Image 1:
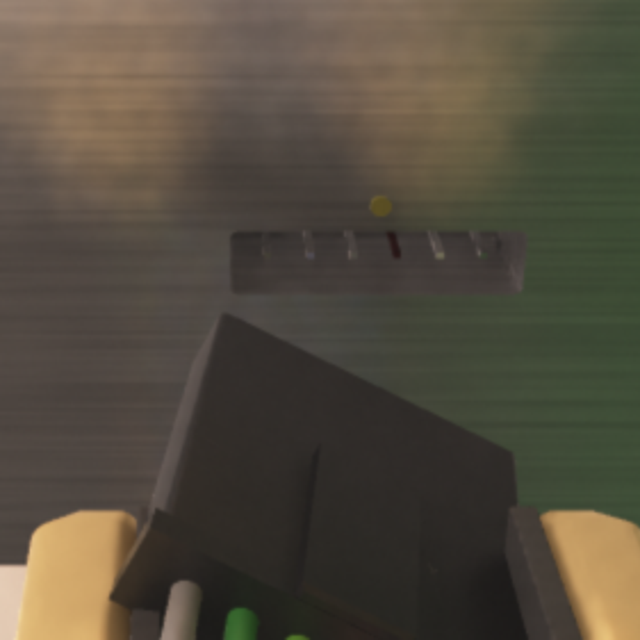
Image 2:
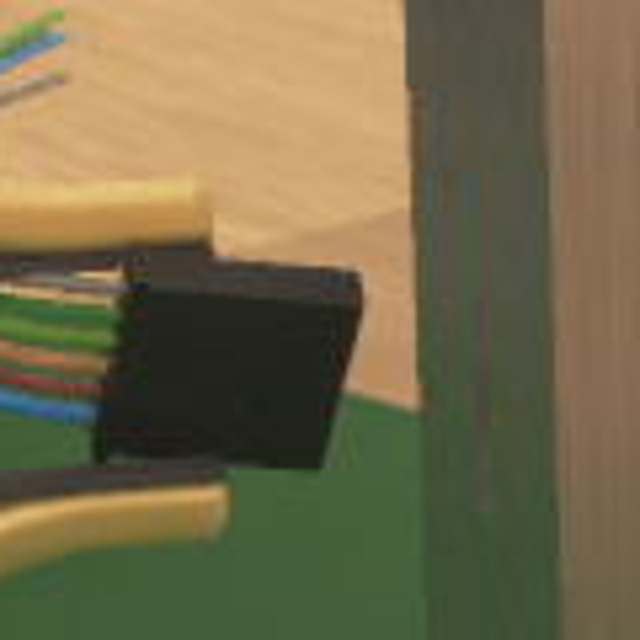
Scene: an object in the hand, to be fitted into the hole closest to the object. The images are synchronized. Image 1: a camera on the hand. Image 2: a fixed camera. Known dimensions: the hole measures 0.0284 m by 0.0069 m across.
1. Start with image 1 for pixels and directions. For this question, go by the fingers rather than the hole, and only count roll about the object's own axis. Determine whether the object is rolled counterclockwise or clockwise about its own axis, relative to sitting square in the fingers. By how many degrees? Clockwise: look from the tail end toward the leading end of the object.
24.5° clockwise
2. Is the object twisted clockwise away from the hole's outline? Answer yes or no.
Yes
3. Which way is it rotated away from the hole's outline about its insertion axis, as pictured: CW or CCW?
CW
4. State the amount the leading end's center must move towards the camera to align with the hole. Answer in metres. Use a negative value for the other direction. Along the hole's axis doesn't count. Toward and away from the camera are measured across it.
0.0041
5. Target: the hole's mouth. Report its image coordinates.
(377, 263)
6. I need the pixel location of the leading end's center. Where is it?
(352, 408)
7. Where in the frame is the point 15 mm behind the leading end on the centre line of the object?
(340, 525)
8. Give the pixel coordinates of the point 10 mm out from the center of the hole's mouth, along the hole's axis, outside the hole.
(391, 318)
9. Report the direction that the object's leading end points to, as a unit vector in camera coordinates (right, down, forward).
[0.17, -0.38, 0.91]
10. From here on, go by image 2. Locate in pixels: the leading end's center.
(340, 372)
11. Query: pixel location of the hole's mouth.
(482, 405)
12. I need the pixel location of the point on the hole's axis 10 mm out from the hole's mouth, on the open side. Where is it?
(401, 412)
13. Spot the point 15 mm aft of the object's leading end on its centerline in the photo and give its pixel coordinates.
(219, 362)
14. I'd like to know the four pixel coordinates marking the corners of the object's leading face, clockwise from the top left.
(359, 267), (367, 304), (320, 475), (314, 437)
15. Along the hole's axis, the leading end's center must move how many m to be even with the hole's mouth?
0.0163 m
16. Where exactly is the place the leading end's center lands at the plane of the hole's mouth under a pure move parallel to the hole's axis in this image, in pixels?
(471, 361)
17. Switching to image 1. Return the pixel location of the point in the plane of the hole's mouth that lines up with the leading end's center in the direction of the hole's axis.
(334, 309)
